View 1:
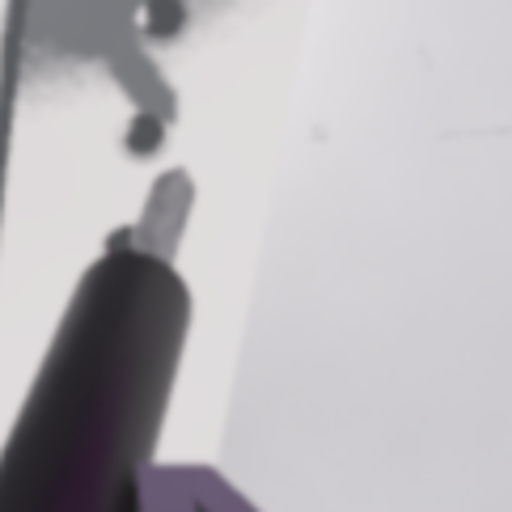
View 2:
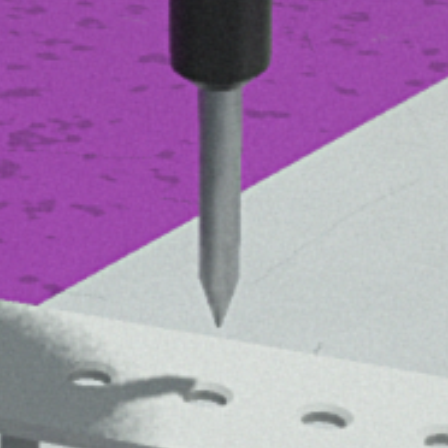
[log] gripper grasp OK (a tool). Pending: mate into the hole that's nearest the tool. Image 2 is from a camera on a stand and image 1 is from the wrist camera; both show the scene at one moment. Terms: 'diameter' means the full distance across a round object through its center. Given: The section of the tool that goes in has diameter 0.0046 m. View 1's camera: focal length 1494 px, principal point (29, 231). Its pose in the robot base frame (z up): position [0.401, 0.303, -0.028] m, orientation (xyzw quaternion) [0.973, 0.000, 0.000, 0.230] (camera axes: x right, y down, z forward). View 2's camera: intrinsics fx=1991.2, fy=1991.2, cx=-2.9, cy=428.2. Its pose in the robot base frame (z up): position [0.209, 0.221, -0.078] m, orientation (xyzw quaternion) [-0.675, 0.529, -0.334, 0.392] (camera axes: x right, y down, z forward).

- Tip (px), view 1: (182, 167)
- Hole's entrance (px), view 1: (143, 137)
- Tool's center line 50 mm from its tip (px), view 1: (101, 393)
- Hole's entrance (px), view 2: (205, 394)
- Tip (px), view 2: (218, 325)
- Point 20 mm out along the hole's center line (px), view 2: (220, 232)
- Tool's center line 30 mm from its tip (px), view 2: (220, 96)
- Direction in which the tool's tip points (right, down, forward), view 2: [0.07, 0.77, 0.64]
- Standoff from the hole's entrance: 0.71 cm
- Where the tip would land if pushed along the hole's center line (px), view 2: (213, 380)
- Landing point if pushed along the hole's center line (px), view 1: (176, 141)
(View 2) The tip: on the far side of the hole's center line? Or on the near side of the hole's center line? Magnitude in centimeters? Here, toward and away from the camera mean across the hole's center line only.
Far side, 0.36 cm
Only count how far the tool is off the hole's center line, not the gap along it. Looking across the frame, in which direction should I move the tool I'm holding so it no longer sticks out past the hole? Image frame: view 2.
To the left.
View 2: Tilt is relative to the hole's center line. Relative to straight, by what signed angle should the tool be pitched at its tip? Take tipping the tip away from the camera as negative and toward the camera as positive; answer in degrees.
+12°
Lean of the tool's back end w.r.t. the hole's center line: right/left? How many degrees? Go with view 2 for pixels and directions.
Left, 4 degrees
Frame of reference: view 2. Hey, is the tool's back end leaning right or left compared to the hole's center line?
Left
